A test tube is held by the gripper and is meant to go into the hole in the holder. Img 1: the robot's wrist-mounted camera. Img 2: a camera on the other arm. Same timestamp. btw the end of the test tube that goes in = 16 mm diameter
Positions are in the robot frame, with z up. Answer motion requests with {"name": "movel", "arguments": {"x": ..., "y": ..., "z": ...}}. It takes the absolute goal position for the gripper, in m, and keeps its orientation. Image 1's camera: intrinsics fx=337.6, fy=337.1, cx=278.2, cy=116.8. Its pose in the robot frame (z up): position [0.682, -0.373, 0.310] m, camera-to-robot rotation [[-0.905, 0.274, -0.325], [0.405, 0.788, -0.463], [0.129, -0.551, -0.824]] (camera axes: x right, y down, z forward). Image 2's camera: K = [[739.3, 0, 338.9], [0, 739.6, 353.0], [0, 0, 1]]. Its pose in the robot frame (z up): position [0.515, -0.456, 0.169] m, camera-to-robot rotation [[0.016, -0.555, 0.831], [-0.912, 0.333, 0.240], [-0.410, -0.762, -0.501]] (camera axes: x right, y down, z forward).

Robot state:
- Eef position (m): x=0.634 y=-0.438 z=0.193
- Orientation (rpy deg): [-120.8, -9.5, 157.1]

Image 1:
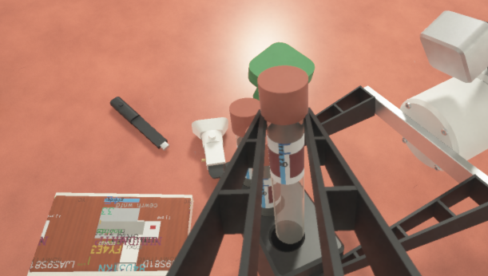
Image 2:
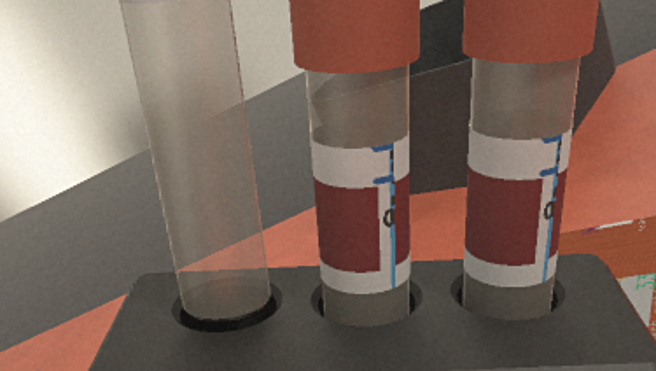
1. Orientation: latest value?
[-120.8, -9.5, 157.1]
